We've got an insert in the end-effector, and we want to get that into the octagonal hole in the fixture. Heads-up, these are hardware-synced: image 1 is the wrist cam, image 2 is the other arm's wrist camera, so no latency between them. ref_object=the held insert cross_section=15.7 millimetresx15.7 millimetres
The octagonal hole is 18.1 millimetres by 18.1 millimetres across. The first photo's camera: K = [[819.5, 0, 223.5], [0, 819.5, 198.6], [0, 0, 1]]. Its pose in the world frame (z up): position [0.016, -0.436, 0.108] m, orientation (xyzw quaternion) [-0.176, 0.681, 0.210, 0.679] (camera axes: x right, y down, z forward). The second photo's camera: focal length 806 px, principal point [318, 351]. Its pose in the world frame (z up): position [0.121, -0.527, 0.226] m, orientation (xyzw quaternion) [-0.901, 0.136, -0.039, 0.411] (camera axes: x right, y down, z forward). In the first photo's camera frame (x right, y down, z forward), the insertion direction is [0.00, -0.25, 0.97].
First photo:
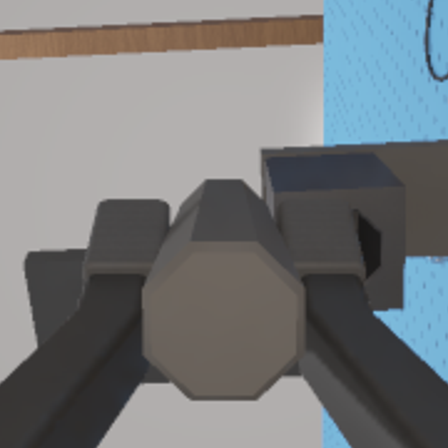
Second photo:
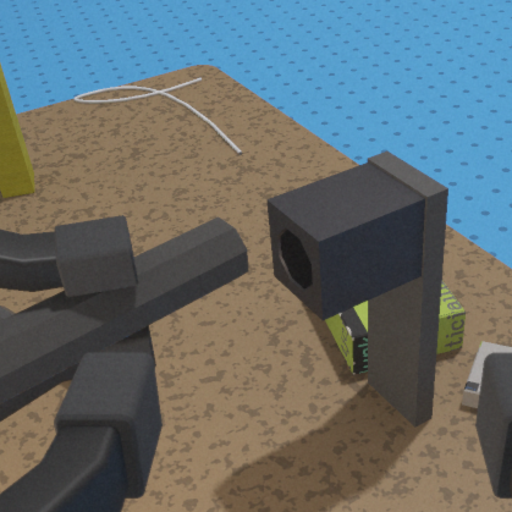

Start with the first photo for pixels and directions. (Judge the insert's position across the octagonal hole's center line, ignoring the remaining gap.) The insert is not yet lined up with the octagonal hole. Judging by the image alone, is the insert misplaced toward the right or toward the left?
Toward the left

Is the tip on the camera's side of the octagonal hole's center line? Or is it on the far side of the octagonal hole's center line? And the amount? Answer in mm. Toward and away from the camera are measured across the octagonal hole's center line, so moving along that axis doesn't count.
21.5 mm to the camera's side

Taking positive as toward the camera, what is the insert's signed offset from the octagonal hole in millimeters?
+21.5 mm

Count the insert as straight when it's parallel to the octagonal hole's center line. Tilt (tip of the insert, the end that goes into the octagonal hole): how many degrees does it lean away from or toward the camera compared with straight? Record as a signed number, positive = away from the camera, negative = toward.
8°

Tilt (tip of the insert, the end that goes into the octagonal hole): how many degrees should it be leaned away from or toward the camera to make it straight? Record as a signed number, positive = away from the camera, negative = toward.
-8°

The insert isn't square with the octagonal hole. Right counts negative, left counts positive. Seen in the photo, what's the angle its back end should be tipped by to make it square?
2°

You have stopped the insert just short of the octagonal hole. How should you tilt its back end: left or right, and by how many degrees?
Left, 2°
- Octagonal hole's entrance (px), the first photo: [340, 252]
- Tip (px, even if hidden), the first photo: [224, 220]
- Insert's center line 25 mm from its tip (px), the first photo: [224, 242]
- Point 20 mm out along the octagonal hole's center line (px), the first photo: [354, 283]
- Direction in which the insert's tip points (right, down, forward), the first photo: [0.00, -0.11, 0.99]
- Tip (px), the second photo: [231, 246]
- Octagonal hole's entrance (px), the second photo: [294, 260]
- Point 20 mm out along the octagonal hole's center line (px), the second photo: [237, 283]
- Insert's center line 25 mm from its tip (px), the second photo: [149, 287]
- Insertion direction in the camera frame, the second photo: [0.83, -0.39, 0.39]
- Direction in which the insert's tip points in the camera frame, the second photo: [0.75, -0.47, 0.48]
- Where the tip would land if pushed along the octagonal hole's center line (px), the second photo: [321, 211]
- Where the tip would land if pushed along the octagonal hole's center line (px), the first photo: [223, 186]

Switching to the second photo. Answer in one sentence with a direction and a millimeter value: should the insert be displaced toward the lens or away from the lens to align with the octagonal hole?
It should be displaced 28.3 mm away from the lens.

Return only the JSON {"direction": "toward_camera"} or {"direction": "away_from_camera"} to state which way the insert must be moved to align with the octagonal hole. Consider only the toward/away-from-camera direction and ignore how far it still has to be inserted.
{"direction": "away_from_camera"}
